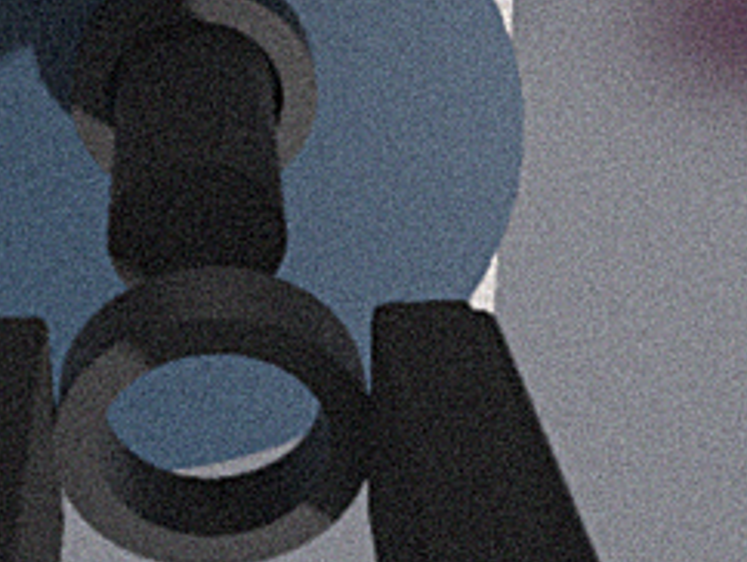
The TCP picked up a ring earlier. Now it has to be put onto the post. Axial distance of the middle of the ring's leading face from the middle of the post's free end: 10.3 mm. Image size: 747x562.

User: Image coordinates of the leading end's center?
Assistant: (212, 391)

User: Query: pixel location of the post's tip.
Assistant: (197, 239)

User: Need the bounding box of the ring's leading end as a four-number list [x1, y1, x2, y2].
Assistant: [59, 265, 363, 507]

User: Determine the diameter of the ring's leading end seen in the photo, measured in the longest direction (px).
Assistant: 305 px

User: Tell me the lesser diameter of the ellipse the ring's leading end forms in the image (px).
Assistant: 241 px

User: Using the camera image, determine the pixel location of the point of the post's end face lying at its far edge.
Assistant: (199, 313)

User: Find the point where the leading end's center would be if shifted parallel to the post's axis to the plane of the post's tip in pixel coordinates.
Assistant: (210, 316)

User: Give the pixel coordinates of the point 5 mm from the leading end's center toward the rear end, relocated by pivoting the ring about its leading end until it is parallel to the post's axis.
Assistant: (213, 431)

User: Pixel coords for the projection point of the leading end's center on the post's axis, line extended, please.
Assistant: (198, 310)

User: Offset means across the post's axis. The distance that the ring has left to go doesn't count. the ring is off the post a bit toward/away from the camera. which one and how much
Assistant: away, 9.2 mm
